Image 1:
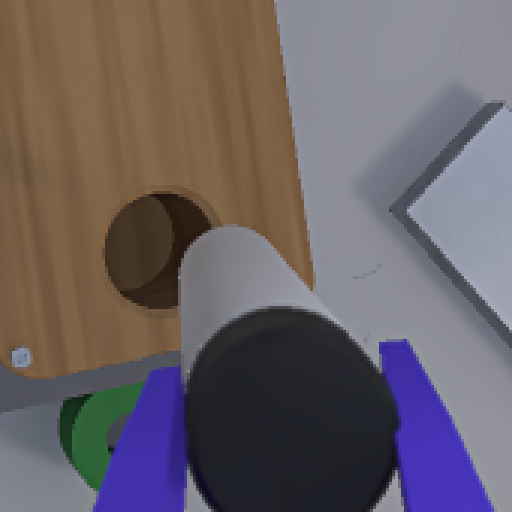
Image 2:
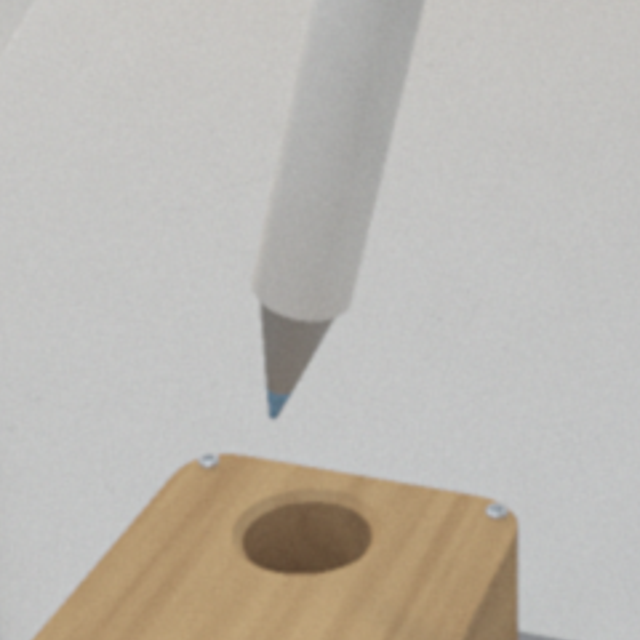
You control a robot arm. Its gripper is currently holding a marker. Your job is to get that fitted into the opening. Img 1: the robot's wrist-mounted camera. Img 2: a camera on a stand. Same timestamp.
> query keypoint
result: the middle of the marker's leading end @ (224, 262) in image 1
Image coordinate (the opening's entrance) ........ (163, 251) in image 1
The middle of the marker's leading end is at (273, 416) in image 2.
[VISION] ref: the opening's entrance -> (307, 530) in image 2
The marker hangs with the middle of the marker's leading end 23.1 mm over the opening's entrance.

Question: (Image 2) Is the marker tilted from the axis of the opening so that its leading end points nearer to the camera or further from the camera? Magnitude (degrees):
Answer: Further, 8°
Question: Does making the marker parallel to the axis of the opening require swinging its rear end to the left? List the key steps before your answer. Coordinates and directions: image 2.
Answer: Leading end at (273, 416)
50 mm back along its center line: (324, 190)
If it were straight, that would be at (258, 168)
The difference has a component of 64.2 px to the right
At about 5.81 px/mm, that's 64.2 / 5.81 = 11.0 mm
Its rear end leans asin(11.0 / 50) = 13° that way, so its leading end points to the left
So: Yes
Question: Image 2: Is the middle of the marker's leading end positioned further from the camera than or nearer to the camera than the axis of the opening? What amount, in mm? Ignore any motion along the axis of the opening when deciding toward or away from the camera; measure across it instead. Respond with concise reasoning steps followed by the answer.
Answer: Image 2: leading end at (273, 416), opening at (307, 530)
Image 1: leading end at (224, 262), opening at (163, 251)
Let g be the gap along the axis, d the offset away from image 2's camera, and s the offset to the right in image 2
s ≈ -5.1 mm
In image 2 it looks 21.1 mm out along the axis: 0.83 g + 0.56 d = 21.1
In image 1 it looks -1.7 mm across the axis (down is positive): 0.61 d + 0.79 s = -1.7
Solving: g = 22.8 mm, d = 3.8 mm
So: Further, 3.8 mm
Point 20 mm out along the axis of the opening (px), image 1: (189, 259)
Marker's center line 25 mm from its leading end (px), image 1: (229, 276)
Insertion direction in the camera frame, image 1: [-0.32, 0.05, 0.95]
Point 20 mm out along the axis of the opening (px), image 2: (302, 439)
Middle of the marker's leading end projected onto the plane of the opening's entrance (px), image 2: (279, 520)
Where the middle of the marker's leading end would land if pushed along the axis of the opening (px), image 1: (191, 252)
